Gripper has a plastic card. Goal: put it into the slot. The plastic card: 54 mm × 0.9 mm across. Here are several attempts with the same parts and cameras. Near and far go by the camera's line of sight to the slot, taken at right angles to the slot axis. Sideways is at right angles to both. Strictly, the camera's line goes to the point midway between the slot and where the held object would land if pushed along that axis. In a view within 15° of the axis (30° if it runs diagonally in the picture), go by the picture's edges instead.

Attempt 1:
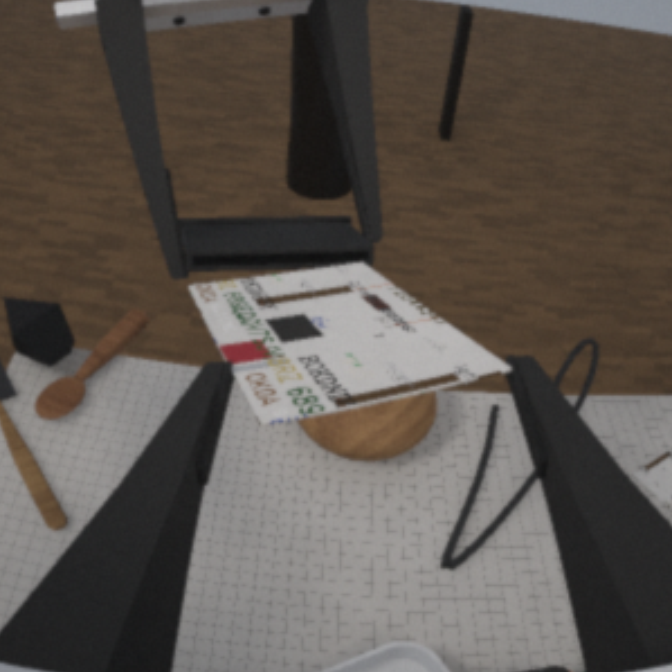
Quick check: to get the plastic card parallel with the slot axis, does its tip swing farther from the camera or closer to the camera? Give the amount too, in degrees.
Farther, 4°
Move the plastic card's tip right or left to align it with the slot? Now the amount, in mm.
Right, 3.6 mm
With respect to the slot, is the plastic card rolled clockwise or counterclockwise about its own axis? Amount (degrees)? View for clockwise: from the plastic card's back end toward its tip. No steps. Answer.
Counterclockwise, 4°
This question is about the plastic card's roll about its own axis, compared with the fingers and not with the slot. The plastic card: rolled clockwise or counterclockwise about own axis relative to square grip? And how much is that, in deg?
Counterclockwise, 1°

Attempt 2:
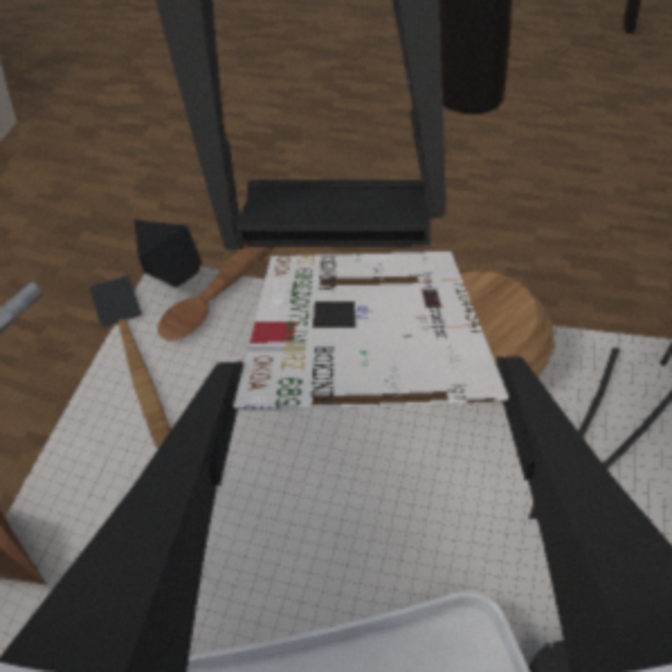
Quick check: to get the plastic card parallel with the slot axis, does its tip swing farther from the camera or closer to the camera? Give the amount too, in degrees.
Closer, 4°
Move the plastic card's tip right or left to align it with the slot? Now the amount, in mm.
Left, 8.7 mm
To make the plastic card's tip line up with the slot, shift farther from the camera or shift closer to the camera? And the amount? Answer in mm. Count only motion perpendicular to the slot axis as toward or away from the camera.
Closer, 2.8 mm
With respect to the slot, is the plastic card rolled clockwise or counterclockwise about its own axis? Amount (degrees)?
Counterclockwise, 1°
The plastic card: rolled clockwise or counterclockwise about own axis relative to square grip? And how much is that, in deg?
0°

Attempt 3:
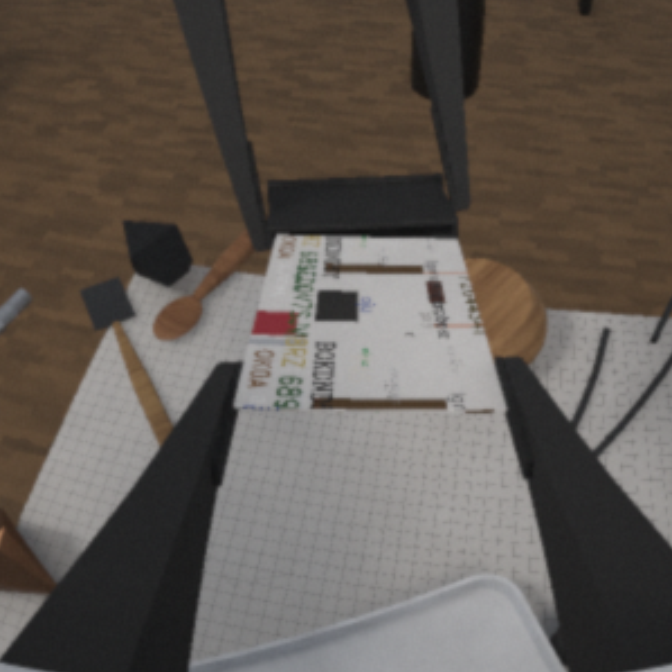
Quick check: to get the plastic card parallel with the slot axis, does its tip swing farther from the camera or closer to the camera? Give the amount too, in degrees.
Closer, 1°
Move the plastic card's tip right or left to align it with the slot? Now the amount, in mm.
Left, 0.7 mm
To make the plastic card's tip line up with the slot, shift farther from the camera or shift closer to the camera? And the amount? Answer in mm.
Farther, 2.9 mm
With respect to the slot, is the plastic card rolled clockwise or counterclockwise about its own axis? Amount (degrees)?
Clockwise, 3°
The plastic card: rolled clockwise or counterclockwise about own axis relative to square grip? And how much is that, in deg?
Clockwise, 3°

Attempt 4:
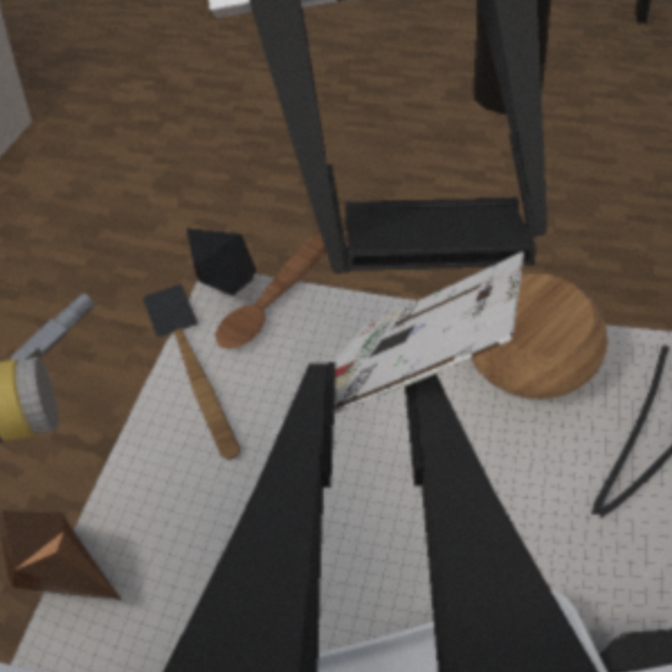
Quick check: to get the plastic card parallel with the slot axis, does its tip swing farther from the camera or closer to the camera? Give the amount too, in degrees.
Closer, 17°
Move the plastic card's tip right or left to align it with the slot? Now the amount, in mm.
Right, 2.3 mm
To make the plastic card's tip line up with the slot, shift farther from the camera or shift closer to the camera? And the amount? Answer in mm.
Closer, 4.7 mm
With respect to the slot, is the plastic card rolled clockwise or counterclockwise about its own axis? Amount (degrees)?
Counterclockwise, 28°
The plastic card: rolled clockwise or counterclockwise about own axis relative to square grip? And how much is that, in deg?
Counterclockwise, 26°

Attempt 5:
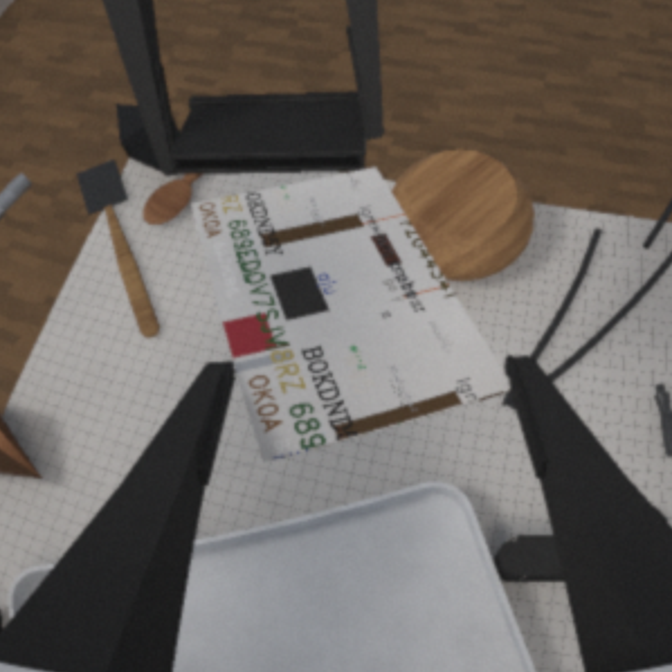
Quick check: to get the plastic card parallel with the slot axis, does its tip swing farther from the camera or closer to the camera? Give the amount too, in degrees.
0°
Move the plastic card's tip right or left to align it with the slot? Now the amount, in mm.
Left, 7.0 mm
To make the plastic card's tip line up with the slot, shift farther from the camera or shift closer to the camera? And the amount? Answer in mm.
Farther, 3.6 mm
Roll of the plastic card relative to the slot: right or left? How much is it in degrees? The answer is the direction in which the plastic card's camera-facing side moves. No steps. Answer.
Right, 1°
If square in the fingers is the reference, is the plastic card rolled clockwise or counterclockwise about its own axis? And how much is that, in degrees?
Clockwise, 1°

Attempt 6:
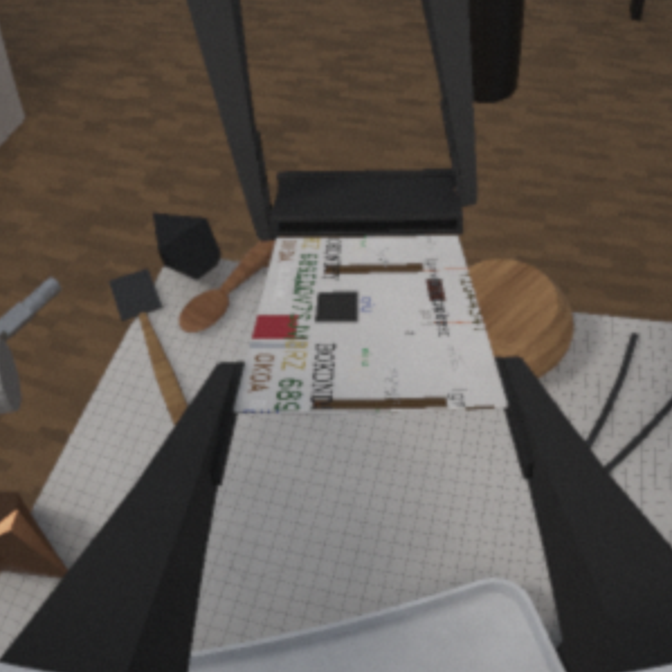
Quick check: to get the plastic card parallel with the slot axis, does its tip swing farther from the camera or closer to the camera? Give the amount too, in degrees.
0°
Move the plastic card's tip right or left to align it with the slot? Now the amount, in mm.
0.0 mm
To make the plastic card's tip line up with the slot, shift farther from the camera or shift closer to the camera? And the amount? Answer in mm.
0.0 mm
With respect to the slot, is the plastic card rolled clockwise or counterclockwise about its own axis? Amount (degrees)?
0°
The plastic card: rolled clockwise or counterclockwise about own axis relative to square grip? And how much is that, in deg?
0°

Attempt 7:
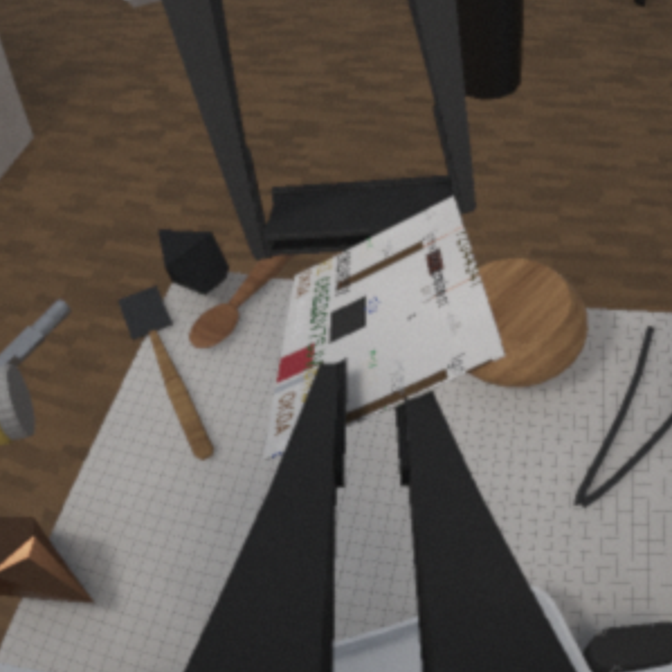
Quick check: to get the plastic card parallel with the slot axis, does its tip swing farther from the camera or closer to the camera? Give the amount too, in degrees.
0°
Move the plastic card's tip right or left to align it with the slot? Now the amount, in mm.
Left, 3.1 mm
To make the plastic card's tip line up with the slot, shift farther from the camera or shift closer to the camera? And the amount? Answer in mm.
Farther, 1.7 mm
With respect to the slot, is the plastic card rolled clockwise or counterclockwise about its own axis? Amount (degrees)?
Counterclockwise, 25°
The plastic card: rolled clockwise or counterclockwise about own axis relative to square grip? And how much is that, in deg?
Counterclockwise, 28°

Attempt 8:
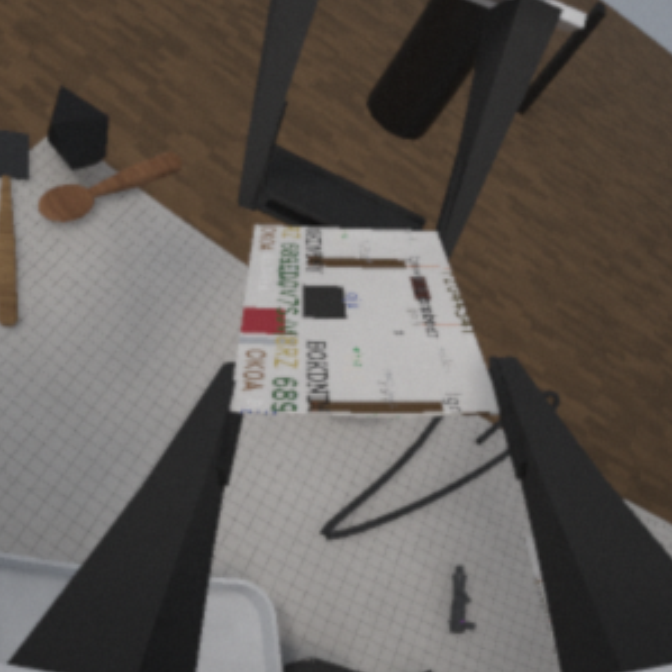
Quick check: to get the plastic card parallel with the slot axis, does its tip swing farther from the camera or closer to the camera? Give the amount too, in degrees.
0°
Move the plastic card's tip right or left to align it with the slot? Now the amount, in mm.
Right, 0.2 mm
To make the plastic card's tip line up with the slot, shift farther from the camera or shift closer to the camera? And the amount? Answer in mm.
Farther, 7.6 mm
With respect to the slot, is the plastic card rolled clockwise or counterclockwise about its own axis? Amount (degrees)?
Counterclockwise, 25°
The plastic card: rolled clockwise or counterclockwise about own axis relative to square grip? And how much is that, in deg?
Clockwise, 5°
